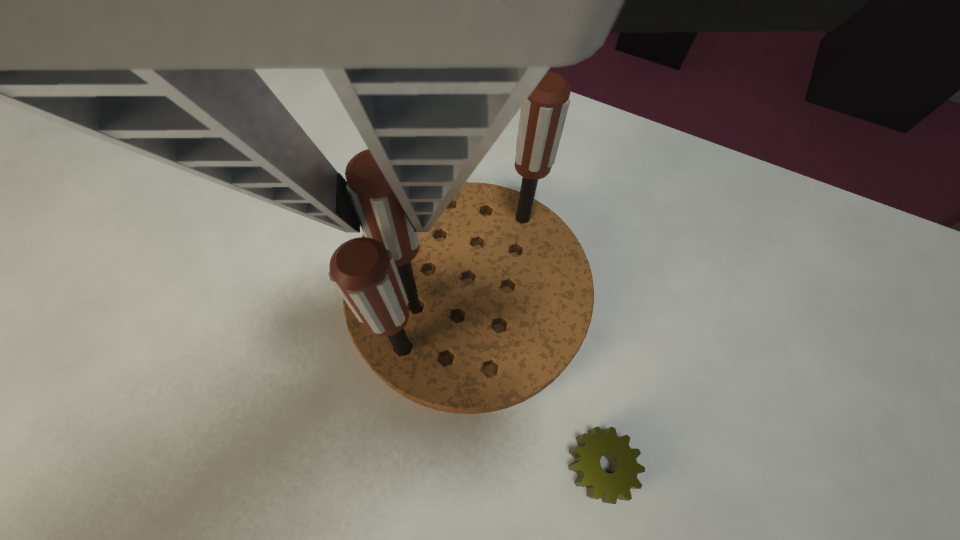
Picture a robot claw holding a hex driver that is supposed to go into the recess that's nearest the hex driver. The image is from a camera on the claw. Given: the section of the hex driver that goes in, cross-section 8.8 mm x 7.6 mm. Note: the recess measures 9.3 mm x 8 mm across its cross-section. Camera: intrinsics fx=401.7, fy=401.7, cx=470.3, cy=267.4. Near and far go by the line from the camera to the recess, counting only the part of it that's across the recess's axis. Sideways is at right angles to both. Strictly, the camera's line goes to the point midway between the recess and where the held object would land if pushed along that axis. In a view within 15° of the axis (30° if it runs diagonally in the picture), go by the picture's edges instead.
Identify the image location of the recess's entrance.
[416, 305]
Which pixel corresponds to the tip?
[411, 300]
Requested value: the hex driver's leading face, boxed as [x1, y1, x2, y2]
[404, 294, 417, 306]
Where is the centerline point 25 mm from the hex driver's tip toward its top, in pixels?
[405, 280]
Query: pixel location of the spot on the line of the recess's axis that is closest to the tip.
[415, 301]
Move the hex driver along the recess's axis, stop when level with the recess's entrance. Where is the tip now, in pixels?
[412, 304]
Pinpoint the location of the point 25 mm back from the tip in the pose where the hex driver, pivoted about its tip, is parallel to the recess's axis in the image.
[404, 280]
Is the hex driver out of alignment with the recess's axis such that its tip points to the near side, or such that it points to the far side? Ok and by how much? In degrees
1° to the far side
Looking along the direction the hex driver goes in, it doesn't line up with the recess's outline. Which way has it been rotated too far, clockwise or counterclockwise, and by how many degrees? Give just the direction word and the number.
counterclockwise 14
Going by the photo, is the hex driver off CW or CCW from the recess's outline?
It's off 14° CCW.
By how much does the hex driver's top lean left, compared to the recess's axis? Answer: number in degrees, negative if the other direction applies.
-1
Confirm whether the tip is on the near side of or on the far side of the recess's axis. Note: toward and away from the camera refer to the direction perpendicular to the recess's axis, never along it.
Far side
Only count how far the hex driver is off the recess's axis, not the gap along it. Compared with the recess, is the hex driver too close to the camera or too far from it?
Too far
